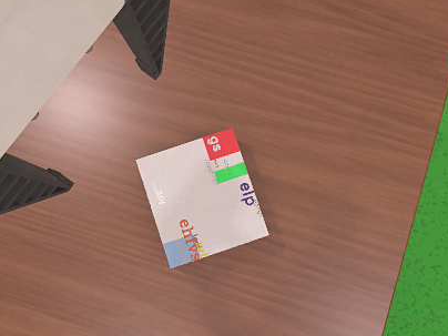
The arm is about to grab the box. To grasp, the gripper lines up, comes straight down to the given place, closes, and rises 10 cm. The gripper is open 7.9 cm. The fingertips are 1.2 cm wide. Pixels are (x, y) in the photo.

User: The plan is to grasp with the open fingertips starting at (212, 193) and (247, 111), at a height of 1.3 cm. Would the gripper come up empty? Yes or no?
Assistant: Yes
